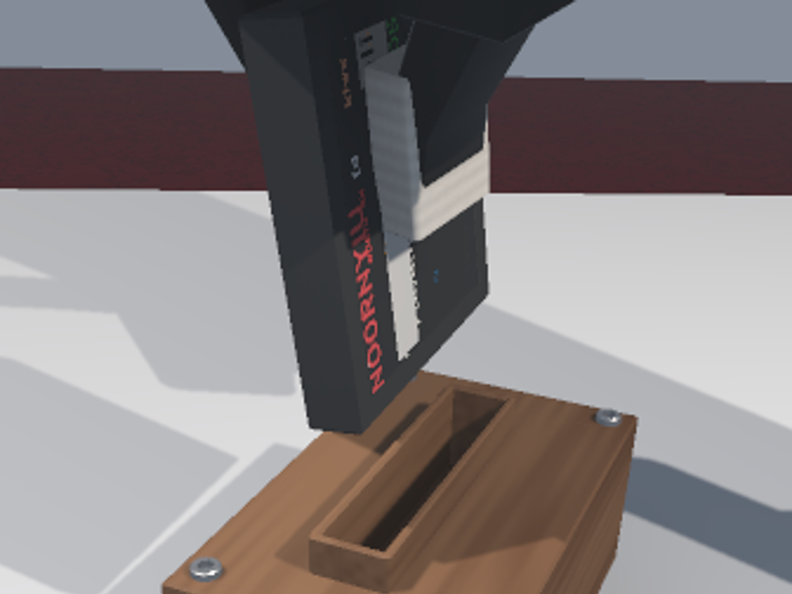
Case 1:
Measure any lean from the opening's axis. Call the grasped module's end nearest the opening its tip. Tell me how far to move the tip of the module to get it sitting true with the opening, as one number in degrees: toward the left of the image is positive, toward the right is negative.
8°
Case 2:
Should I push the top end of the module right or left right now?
Right
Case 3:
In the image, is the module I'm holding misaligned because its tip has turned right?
Yes
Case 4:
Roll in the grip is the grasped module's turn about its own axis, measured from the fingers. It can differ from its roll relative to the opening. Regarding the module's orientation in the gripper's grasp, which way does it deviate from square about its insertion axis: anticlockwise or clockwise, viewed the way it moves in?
Anticlockwise
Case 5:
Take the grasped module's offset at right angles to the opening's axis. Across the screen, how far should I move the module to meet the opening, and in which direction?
3.2 mm to the right
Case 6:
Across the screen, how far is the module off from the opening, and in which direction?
3.2 mm to the left
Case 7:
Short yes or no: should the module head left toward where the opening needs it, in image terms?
No
